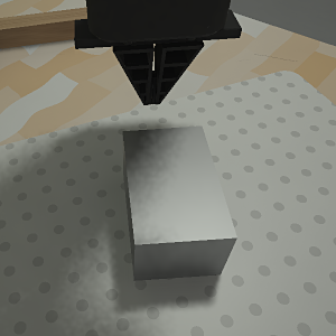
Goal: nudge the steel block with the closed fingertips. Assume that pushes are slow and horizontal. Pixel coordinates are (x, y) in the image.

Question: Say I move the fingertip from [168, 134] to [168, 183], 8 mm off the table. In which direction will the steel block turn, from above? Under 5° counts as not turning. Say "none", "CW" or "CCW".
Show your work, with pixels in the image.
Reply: In the image, it goes mostly down.
The center of mass is at [169, 200]. Projected to the push's height, it's at [167, 211].
The push's line passes through the center of mass.
Pushing down, through the center of mass, slides it with almost no turn.
Answer: none
